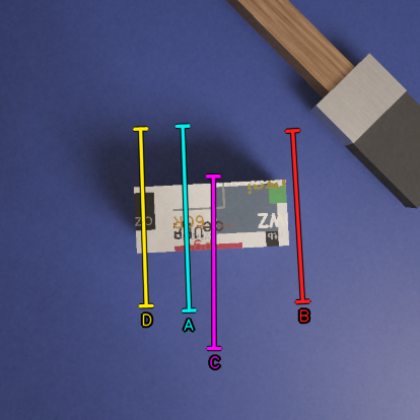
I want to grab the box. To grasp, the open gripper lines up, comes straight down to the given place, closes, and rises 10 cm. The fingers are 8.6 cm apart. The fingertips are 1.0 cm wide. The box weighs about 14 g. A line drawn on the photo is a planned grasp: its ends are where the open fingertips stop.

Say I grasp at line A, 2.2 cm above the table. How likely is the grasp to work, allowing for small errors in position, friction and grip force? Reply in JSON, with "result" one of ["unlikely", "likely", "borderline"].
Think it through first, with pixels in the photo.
Open fingertips: [182, 126] and [189, 310]
Way in: clear.
The fingers overlap it by 0.5 cm from their tips.
Width at the pads: 2.9 cm
Once gripped, the pads press on it head-on.
Weight: about 14 g
Center of mass: [211, 214], 1.2 cm horizontally from the middle of where it's gripped
The pads can hold that.
Answer: {"result": "likely"}
